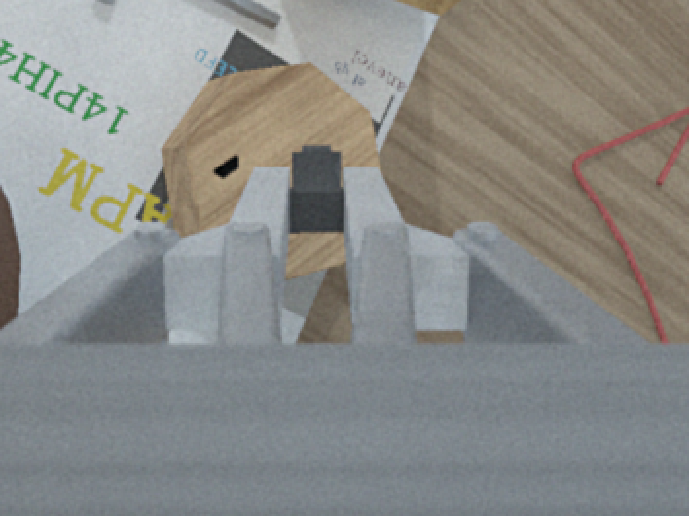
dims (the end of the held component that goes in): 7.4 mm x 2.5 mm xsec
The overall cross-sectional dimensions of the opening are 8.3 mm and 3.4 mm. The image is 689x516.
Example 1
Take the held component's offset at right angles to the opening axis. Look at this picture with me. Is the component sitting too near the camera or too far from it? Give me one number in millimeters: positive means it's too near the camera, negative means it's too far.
-13.0 mm
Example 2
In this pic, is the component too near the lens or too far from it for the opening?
Too far
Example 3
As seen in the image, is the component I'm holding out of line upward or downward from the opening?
upward
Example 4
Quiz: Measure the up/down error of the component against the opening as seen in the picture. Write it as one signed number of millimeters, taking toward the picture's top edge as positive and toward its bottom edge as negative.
+3.3 mm
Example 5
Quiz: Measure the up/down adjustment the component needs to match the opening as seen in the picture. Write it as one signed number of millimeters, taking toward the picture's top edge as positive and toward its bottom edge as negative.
-3.3 mm
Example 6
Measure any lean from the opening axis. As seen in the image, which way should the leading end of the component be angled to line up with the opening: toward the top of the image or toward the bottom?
bottom
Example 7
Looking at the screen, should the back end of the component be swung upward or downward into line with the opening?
upward
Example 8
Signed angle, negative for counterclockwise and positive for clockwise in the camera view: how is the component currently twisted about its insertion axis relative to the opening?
29°
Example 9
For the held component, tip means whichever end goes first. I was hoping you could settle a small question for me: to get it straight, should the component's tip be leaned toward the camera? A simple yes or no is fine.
Yes
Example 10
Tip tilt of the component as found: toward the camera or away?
As found, the tip is tilted 29° away from the camera.
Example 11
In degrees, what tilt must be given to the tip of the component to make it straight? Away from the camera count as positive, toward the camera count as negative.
-29°
